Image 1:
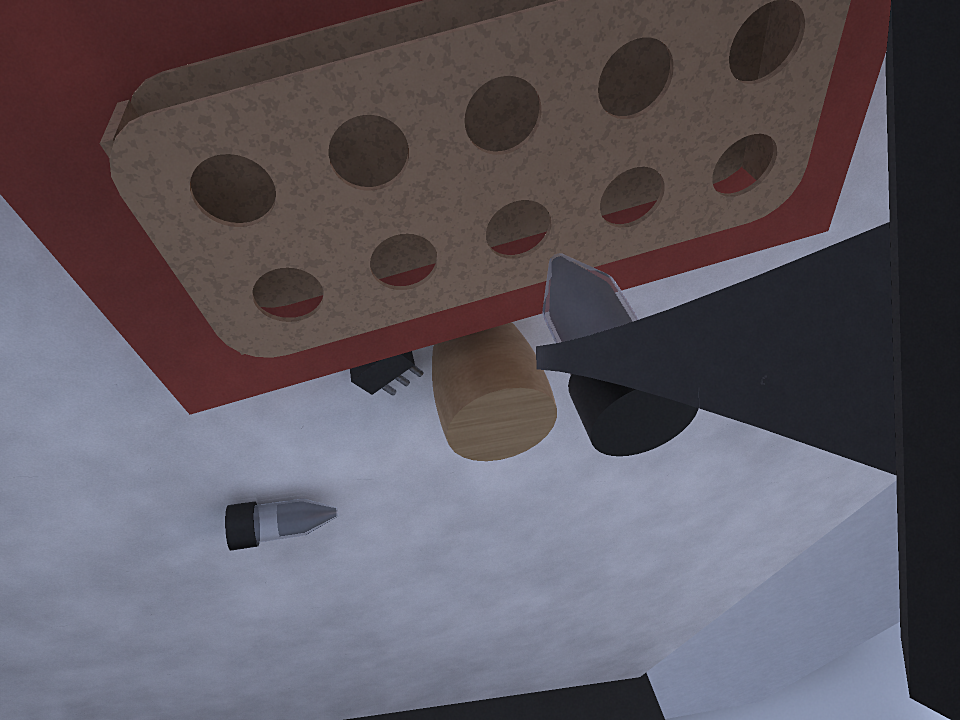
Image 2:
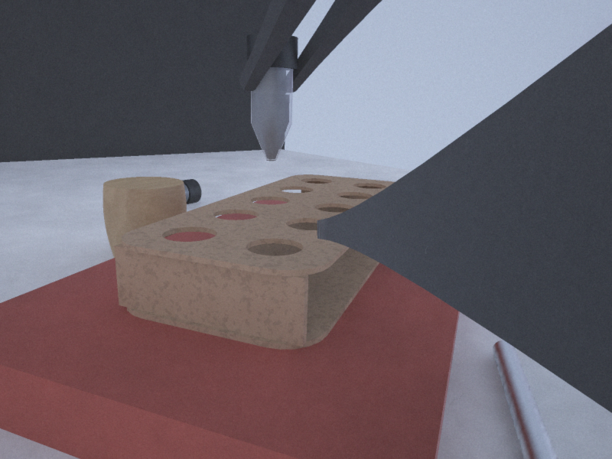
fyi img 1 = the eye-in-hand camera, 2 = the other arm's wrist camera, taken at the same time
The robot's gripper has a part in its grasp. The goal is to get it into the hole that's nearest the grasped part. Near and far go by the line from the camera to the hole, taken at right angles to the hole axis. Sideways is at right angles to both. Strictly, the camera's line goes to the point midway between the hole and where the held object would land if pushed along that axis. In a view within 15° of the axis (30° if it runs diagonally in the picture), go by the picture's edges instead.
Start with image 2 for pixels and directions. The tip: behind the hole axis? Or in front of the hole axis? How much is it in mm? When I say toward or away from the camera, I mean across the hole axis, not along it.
6 mm in front

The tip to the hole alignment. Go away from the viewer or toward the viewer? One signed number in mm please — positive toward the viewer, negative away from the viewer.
-6

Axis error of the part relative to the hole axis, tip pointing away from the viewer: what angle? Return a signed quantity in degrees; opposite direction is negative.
0
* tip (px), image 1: [557, 260]
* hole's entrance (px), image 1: [518, 230]
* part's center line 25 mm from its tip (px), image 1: [591, 323]
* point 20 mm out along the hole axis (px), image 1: [539, 272]
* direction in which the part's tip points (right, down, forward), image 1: [-0.22, -0.70, 0.68]
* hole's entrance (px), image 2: [270, 200]
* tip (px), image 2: [271, 160]
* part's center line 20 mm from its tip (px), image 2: [271, 117]
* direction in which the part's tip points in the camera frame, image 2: [-0.03, 0.96, 0.27]
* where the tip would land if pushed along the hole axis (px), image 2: [270, 202]
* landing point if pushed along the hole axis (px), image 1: [534, 218]
